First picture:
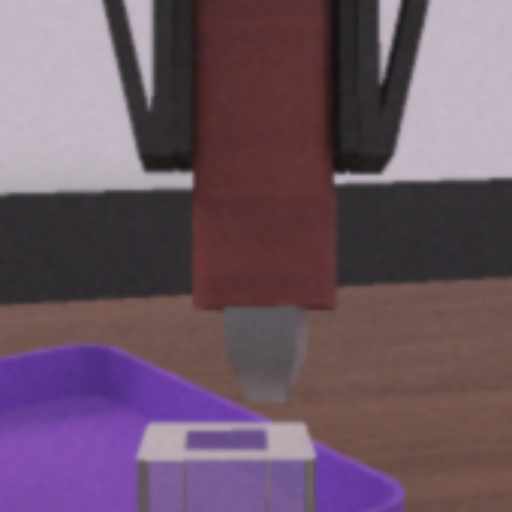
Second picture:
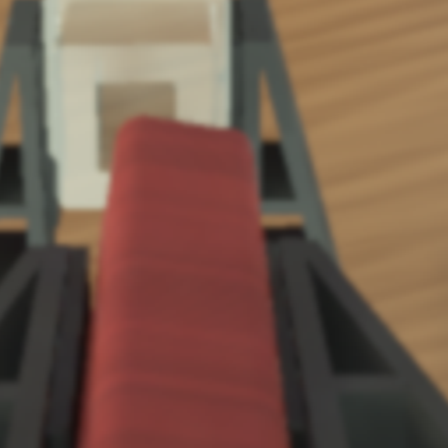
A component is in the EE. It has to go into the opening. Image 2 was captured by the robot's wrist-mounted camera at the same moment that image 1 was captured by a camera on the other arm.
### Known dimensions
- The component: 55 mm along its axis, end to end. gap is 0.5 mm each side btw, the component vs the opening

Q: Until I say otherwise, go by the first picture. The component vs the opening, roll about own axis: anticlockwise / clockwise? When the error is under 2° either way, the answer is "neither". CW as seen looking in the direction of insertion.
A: clockwise
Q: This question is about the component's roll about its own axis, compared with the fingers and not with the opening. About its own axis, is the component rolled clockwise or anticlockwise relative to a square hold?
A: clockwise
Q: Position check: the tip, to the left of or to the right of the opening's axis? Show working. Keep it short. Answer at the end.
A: Tip at [268, 400], opening at [226, 439]
Gap along the axis ≈ 3.3 mm
Pushed straight in, it lands at [268, 440]
Its miss has a component of 41.8 px to the right
Scale that way ≈ 12.12 px/mm
Offset = 41.8 / 12.12 = 3.4 mm
Answer: right
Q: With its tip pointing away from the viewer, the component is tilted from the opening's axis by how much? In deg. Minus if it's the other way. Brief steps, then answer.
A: If it were straight, the component would be seen about 81° from end-on
It's seen about 88° from end-on
Its tail end leans 88 - 81 = 7° away from the viewer, so its tip points toward the viewer
Answer: -7
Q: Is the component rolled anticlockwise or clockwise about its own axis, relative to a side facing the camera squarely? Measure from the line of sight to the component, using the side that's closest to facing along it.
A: clockwise
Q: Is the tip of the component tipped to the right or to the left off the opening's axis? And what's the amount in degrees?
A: 0°
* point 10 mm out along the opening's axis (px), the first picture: [226, 318]
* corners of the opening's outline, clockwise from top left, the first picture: [186, 430], [266, 429], [269, 450], [183, 450]
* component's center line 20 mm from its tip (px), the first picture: [265, 160]
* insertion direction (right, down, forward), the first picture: [0.00, 1.00, 0.01]
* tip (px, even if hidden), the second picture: [176, 151]
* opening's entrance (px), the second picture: [136, 127]
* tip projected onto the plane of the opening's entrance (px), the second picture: [176, 130]
